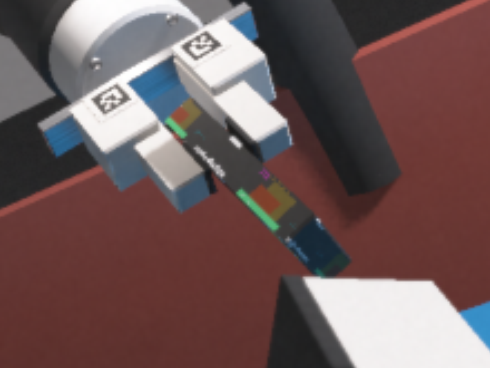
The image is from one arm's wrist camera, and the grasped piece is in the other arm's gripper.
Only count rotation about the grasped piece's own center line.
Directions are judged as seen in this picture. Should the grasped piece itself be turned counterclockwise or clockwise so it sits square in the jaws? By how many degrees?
16 deg clockwise
